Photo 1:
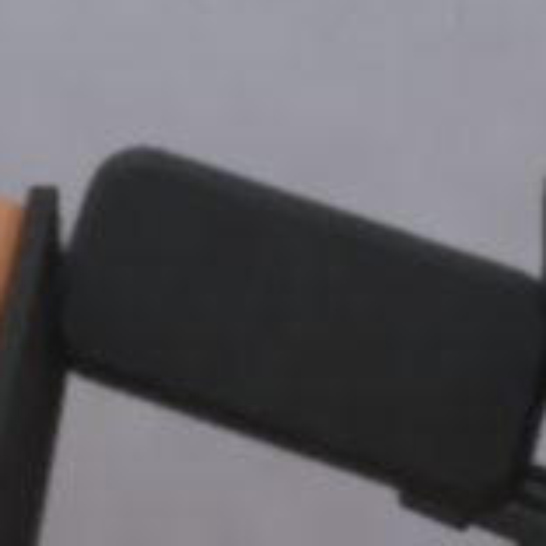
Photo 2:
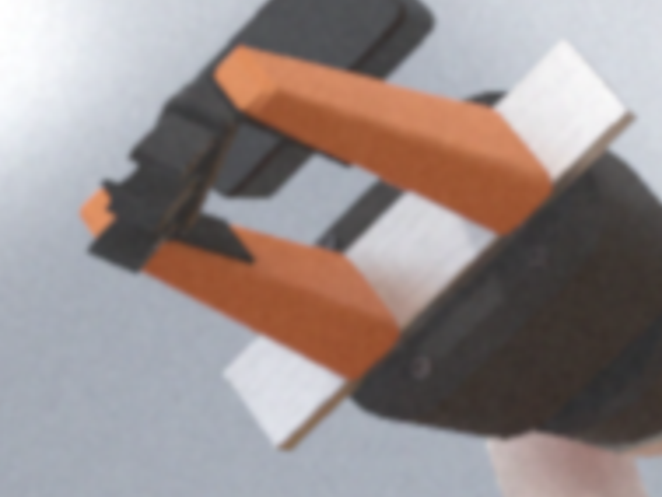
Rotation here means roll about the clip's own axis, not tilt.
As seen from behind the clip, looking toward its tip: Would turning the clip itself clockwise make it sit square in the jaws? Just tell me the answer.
no

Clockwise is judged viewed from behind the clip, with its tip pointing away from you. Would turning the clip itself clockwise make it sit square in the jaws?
no

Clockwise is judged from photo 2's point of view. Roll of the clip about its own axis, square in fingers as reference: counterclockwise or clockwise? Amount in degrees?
counterclockwise, 19.2°
